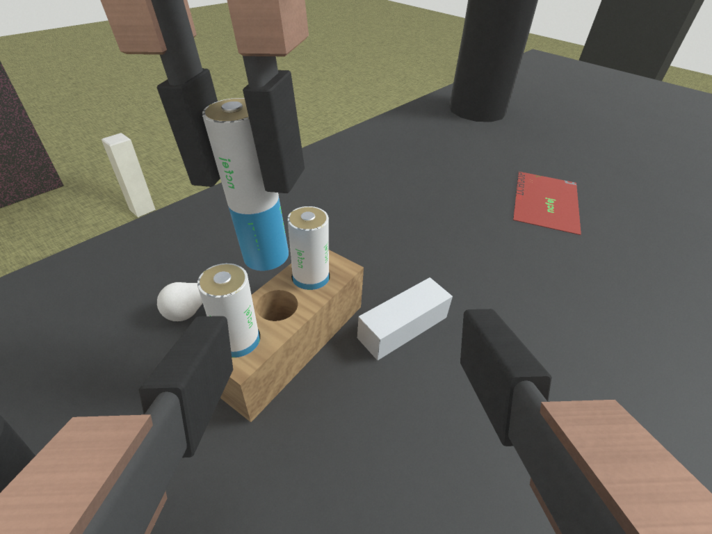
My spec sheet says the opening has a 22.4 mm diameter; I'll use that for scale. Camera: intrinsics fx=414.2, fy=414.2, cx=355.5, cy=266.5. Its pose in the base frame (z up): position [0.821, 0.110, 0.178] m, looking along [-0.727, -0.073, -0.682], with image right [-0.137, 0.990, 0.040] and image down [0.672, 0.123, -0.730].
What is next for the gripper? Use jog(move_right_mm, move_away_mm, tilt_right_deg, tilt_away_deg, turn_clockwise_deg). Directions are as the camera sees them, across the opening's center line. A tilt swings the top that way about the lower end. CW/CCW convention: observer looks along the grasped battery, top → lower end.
jog(1.9, 3.6, 4, 0, 0)

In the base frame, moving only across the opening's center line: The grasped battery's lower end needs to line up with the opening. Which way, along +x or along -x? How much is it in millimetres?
-x, 4 mm

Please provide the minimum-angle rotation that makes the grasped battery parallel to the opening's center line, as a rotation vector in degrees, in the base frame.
[-3, -1, 0]

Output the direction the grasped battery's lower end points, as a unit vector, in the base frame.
[-0.02, 0.06, -1.00]

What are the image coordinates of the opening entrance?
(277, 305)

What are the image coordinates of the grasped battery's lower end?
(266, 255)

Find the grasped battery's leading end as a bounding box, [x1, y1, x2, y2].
[243, 241, 288, 271]

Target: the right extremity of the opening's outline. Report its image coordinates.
(297, 301)

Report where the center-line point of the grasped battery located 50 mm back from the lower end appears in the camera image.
(244, 159)

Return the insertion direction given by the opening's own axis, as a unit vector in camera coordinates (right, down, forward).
[-0.04, 0.73, 0.68]

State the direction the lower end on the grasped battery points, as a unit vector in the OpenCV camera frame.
[0.02, 0.72, 0.69]

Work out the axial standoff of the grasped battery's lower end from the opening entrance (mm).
39 mm

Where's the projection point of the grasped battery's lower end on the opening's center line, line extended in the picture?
(269, 250)

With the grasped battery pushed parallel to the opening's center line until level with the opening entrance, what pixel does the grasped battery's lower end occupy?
(274, 310)
